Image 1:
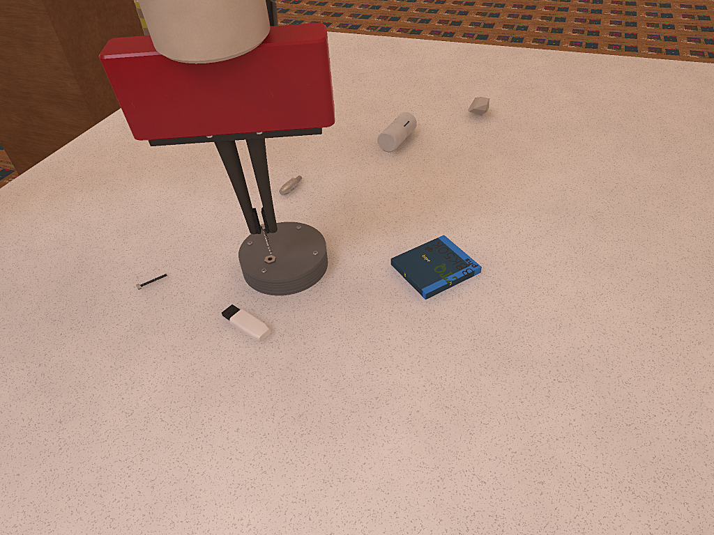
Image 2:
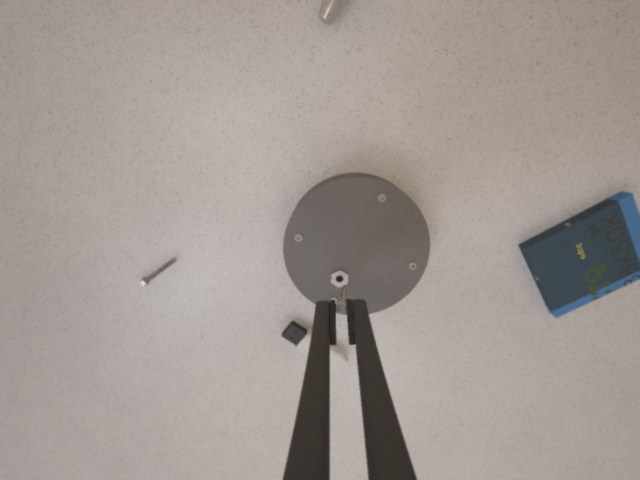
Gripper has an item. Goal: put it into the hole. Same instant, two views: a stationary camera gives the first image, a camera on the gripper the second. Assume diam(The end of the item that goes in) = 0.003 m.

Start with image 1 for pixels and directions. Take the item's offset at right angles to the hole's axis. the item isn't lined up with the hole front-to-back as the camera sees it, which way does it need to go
back, away from the camera
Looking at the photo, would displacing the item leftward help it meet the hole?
Yes
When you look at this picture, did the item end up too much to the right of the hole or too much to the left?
right
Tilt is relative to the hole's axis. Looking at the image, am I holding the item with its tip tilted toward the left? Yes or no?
No
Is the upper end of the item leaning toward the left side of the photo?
Yes
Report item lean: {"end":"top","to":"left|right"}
{"end":"top","to":"left"}
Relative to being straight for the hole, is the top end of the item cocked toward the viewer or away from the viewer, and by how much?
Away from the viewer, 10°
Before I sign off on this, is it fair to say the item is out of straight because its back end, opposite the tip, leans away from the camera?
Yes
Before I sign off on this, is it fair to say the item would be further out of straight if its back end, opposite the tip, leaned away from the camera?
Yes
